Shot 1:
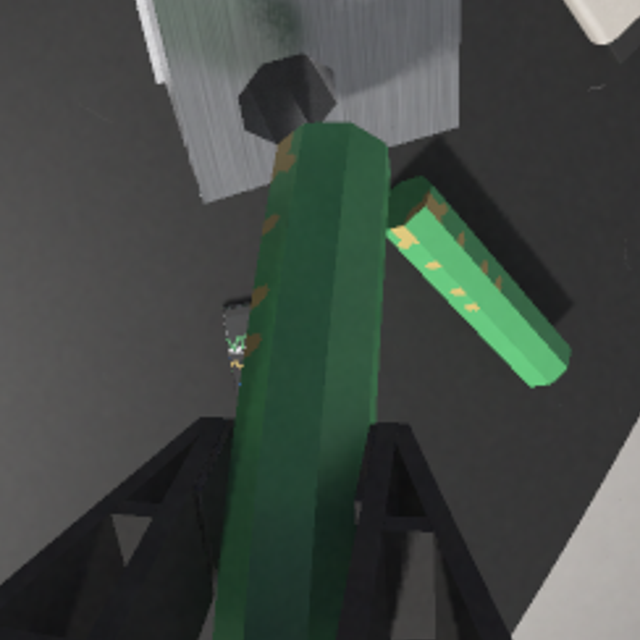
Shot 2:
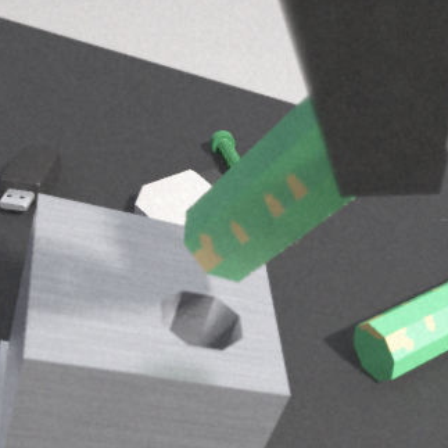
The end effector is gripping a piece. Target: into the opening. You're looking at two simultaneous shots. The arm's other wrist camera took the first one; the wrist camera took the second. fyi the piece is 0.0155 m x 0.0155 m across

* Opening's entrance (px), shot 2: [202, 319]
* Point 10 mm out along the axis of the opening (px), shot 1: [307, 135]

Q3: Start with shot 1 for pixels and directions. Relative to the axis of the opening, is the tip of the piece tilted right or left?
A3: Right

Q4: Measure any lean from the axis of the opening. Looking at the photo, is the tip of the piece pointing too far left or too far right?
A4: It's pointing too far right.
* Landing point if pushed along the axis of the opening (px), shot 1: [297, 92]
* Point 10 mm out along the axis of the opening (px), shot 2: [217, 280]

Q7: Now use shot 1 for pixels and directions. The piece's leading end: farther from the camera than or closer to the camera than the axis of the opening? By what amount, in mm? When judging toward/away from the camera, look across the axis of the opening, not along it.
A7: 0.5 mm closer
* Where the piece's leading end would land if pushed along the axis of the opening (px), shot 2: [196, 313]
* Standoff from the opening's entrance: 18.2 mm
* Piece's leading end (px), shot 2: [224, 239]
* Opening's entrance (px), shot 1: [288, 100]

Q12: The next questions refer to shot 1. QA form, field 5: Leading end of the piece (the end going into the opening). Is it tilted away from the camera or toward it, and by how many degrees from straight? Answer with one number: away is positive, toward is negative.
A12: -4°

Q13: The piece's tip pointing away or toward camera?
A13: toward
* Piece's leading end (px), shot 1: [334, 158]
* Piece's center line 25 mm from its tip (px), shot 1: [316, 315]
